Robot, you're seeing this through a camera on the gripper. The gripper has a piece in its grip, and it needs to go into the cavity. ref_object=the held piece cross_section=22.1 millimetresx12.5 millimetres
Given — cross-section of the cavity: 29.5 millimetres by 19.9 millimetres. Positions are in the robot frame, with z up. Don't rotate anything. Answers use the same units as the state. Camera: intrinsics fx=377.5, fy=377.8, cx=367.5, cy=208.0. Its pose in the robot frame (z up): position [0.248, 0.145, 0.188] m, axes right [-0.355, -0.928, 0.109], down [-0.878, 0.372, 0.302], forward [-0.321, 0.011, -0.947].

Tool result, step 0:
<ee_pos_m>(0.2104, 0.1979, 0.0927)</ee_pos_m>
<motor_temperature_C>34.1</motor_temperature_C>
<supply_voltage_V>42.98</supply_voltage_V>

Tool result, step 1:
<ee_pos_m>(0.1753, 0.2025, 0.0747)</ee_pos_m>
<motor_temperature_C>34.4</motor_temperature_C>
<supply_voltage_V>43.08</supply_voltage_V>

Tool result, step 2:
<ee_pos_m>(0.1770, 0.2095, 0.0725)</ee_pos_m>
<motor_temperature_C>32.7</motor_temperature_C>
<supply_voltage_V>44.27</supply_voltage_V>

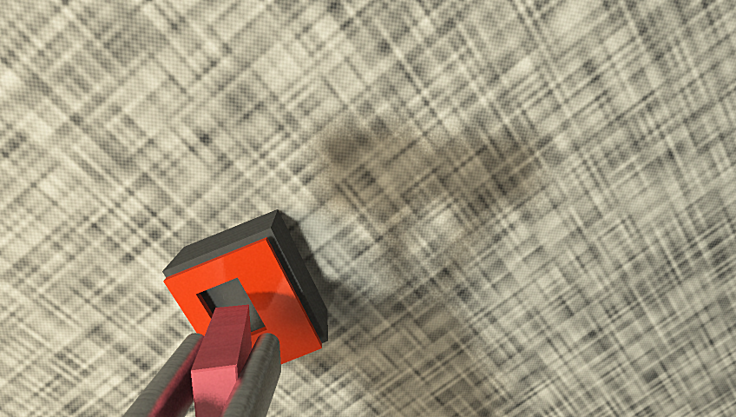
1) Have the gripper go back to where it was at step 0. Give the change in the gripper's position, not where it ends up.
(0.0334, -0.0116, 0.0202)
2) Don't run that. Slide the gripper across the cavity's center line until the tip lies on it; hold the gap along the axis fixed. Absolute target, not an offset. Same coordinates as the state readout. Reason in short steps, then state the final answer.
Now at (0.1770, 0.2095, 0.0725)
Move by (-0.0012, 0.0064, 0.0000)
x: 0.1770 - 0.0012 = 0.1758
y: 0.2095 + 0.0064 = 0.2159
z: 0.0725 + 0.0000 = 0.0725
Answer: (0.1758, 0.2159, 0.0725)
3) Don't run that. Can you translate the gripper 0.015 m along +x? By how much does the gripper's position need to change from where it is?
(0.0150, 0.0000, 0.0000)
